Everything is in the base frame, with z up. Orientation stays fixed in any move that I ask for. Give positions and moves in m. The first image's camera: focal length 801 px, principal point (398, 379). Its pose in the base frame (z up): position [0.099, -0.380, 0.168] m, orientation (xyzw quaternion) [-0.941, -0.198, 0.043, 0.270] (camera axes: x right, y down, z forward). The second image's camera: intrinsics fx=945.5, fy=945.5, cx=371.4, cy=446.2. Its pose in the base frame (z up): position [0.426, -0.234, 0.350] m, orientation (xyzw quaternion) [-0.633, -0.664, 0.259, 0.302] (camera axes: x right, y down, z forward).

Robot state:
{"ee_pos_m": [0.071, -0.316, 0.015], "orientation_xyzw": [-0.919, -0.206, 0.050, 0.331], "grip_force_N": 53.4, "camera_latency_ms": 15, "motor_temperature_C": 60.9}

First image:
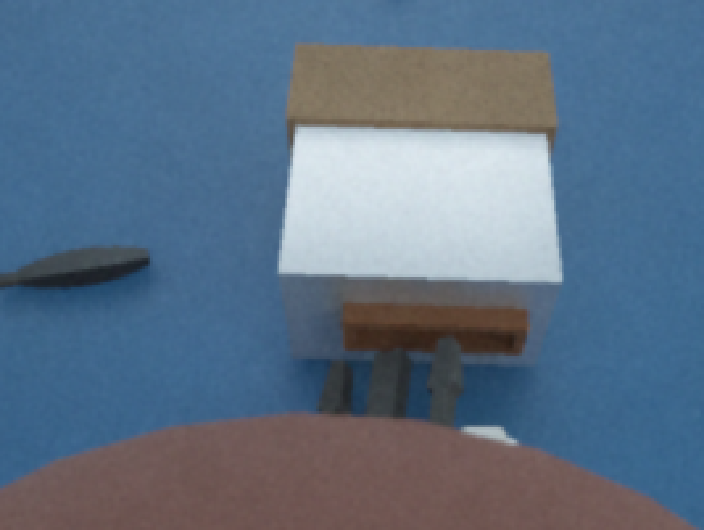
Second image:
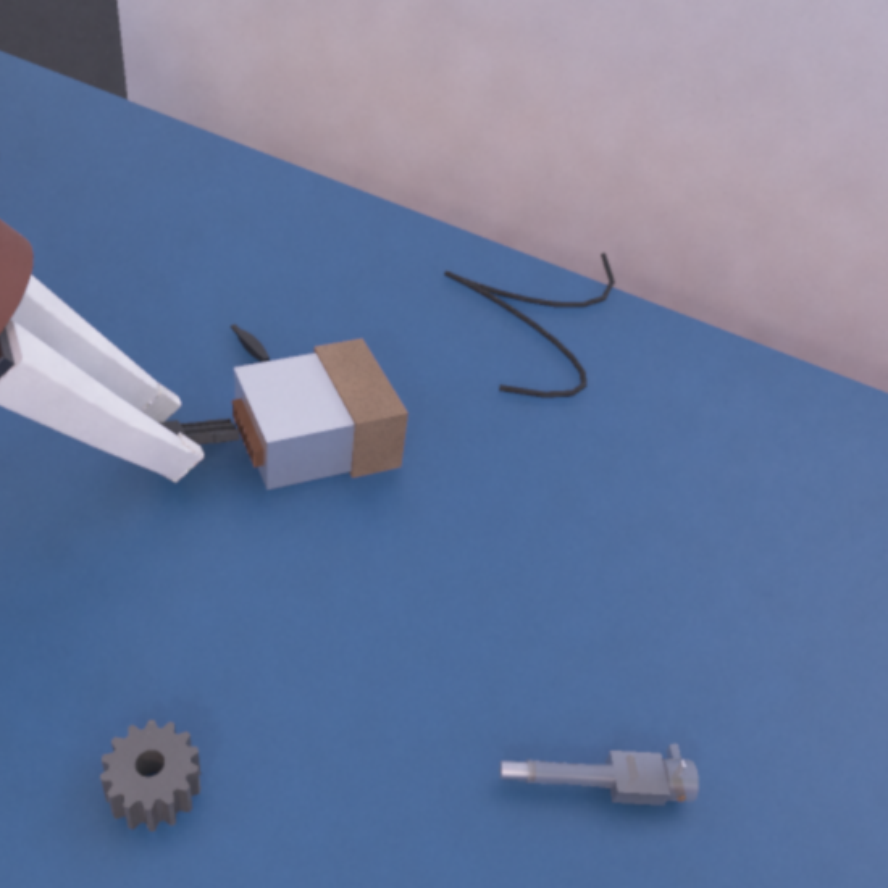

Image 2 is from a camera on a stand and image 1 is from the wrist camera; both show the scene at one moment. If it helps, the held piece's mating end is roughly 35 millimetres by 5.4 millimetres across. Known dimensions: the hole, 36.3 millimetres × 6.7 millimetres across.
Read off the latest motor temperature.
60.9 C
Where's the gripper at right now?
[0.071, -0.316, 0.015]
